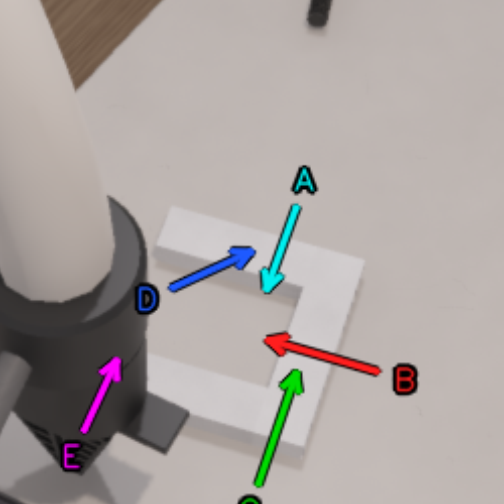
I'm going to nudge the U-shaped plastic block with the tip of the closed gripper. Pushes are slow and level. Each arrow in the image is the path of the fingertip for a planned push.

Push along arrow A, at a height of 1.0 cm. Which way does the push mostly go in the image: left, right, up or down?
down

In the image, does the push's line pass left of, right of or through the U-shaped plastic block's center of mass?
Through it

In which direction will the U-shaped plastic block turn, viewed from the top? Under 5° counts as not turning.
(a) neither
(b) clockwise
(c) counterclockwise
a
